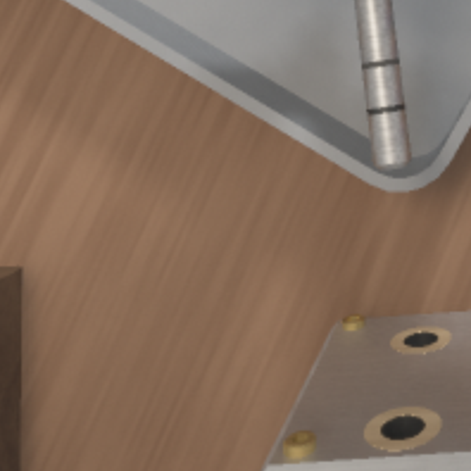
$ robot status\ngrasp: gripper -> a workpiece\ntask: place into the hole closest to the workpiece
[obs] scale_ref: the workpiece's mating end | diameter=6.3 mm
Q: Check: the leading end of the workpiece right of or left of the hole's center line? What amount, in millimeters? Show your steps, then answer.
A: Leading end at [393, 167], hole at [402, 427]
Gap along the axis ≈ 38.8 mm
Pushed straight in, it lands at [406, 416]
Its miss has a component of 3.8 px right
Scale that way ≈ 6.45 px/mm
Offset = 3.8 / 6.45 = 0.6 mm
Answer: right, 0.6 mm
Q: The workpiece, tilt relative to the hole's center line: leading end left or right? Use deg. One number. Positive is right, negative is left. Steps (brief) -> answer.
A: Leading end at [393, 167]
20 mm back along its center line: [378, 46]
If it were straight, that would be at [387, 45]
The difference has a component of 8.6 px left
At about 6.0 px/mm, that's 8.6 / 6.0 = 1.4 mm
Its rear end leans asin(1.4 / 20) = 4° that way, so its leading end points right
Answer: 4
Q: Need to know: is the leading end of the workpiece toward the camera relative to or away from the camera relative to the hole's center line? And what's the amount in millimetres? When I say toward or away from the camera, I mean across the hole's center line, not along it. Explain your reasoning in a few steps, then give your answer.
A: Leading end at [393, 167], hole at [402, 427]
Gap along the axis ≈ 38.8 mm
Pushed straight in, it lands at [406, 416]
Its miss has a component of 10.3 px away from the camera
Scale that way ≈ 3.39 px/mm
Offset = 10.3 / 3.39 = 3.0 mm
Answer: away, 3.0 mm
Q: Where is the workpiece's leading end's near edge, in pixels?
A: [393, 169]
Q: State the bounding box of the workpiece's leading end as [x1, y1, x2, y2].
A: [379, 164, 406, 170]
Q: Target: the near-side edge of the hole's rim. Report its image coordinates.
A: [403, 440]
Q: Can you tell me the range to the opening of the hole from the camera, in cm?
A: 13.7 cm
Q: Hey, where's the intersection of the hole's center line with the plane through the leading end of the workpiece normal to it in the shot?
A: [389, 171]
